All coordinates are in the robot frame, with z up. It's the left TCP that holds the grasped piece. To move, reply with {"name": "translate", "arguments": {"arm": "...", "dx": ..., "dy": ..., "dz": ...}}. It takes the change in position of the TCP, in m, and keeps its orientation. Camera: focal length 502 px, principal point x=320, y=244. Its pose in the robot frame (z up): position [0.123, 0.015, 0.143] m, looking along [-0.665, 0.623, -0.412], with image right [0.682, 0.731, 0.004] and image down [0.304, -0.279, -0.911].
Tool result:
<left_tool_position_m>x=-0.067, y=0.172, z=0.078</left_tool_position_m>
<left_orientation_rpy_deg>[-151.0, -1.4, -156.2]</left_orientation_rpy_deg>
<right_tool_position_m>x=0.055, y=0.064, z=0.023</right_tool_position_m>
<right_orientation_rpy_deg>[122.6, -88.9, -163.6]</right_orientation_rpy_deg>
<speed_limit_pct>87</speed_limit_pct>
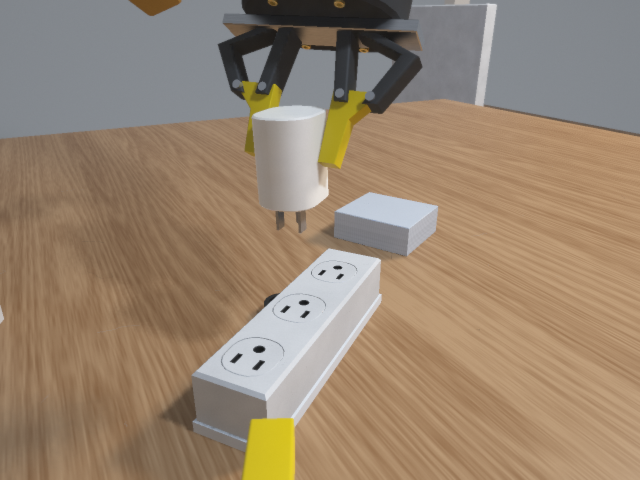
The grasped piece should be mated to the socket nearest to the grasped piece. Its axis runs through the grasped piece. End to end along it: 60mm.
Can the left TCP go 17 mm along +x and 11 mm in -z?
{"name": "translate", "arguments": {"arm": "left", "dx": 0.017, "dy": 0.000, "dz": -0.011}}
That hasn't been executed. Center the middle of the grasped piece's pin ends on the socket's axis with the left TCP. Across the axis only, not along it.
{"name": "translate", "arguments": {"arm": "left", "dx": -0.001, "dy": 0.003, "dz": 0.000}}
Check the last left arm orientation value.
[-151.0, -1.4, -156.2]
